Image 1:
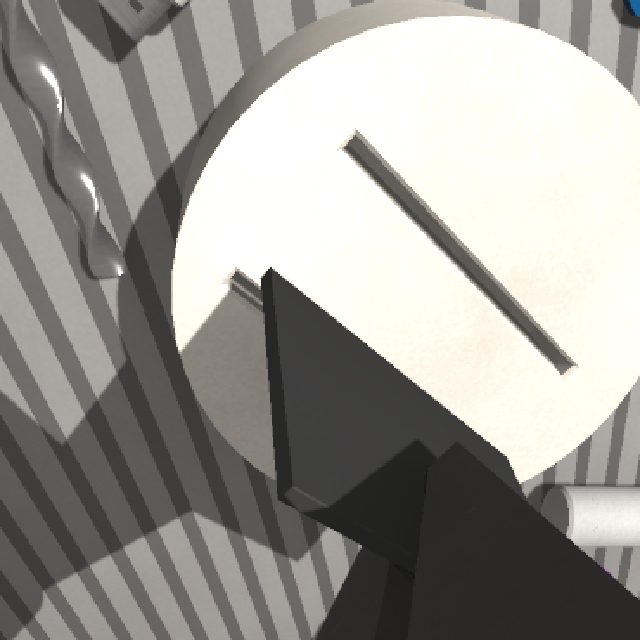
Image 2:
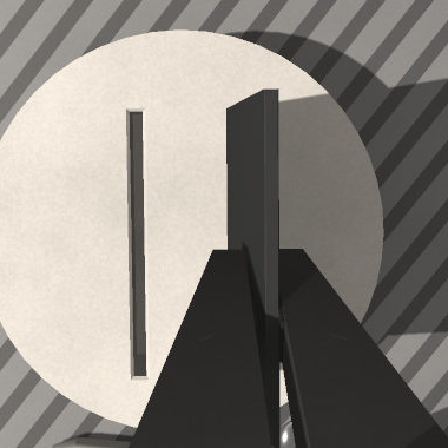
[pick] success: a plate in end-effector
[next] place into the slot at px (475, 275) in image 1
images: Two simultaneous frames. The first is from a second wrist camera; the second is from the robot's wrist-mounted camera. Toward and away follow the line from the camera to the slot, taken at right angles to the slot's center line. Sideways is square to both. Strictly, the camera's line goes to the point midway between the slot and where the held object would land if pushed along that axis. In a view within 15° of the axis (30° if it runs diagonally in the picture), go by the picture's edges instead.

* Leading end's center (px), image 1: (402, 380)
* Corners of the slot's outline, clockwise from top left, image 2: (129, 111), (142, 111), (146, 376), (133, 377)
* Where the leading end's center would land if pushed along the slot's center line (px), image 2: (229, 243)
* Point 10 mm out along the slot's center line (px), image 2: (136, 252)
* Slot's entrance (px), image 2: (137, 246)
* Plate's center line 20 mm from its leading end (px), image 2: (245, 259)
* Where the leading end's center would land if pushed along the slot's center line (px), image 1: (393, 358)
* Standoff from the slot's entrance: 7.9 mm
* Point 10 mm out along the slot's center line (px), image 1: (493, 299)
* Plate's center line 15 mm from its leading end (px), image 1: (419, 432)
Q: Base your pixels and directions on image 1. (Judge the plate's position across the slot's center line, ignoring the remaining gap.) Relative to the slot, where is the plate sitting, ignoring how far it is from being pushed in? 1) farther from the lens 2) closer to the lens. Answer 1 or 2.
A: 1
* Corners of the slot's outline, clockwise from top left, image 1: (355, 135), (574, 367), (562, 377), (342, 151)
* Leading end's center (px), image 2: (232, 247)
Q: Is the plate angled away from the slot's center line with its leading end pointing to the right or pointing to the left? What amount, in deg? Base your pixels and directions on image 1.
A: Right, 2 degrees
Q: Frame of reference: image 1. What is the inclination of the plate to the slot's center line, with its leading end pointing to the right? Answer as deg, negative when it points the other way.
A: 2
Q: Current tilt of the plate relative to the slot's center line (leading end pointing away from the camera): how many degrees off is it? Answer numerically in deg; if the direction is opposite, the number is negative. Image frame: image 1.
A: -2
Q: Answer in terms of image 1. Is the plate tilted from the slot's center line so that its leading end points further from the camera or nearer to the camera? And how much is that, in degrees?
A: Nearer, 2 degrees
